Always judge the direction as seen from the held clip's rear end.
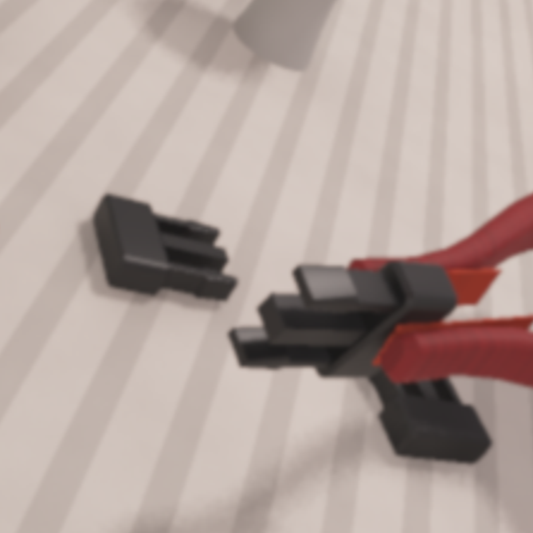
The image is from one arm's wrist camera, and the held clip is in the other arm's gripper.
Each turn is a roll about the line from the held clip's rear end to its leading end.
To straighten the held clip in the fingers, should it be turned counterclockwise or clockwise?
clockwise

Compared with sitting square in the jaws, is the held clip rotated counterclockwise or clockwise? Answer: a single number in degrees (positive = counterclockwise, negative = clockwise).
+12

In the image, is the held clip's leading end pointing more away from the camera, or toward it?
toward
